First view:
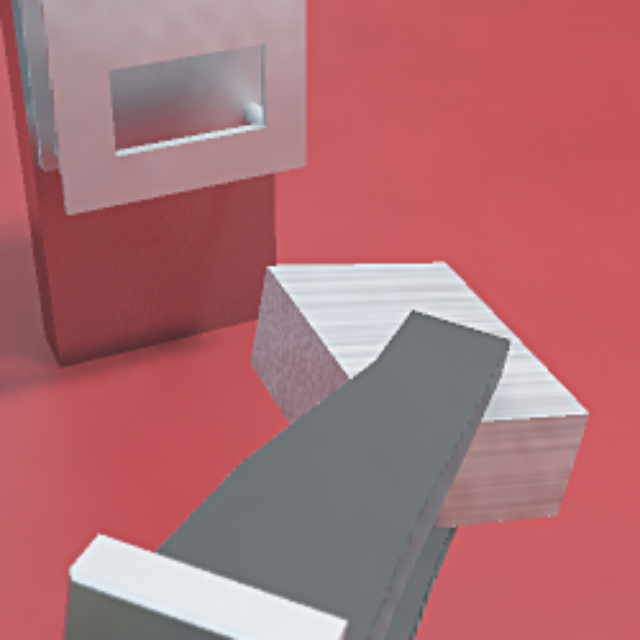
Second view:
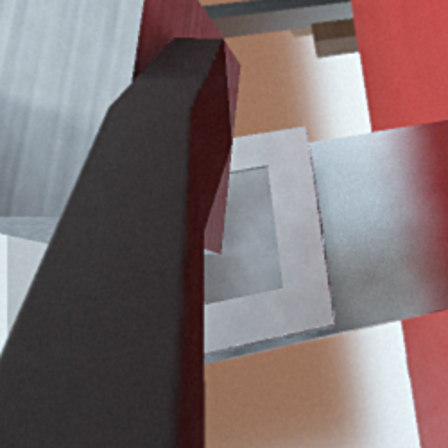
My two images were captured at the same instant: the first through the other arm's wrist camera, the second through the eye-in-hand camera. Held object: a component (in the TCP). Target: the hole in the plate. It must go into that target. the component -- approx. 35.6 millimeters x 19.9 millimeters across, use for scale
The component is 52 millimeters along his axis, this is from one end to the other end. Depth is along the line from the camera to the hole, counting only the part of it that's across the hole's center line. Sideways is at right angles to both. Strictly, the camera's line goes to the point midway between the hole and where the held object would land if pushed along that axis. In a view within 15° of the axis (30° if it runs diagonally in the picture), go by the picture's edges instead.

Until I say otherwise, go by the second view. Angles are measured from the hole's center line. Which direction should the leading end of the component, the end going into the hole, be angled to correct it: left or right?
left

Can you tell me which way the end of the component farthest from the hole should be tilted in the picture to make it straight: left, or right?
Right

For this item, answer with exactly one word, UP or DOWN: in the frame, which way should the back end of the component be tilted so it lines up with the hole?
UP

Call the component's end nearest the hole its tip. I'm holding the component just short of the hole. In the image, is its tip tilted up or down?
Up

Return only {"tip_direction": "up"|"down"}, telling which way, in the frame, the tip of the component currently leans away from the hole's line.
{"tip_direction": "up"}

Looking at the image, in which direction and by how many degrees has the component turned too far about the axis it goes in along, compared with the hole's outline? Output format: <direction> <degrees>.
clockwise 11.7

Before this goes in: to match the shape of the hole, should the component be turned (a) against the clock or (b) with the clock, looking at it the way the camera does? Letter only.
a

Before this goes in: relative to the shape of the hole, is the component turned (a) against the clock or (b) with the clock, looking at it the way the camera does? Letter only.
b

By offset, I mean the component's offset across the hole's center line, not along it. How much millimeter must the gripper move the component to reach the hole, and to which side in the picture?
3 mm to the left
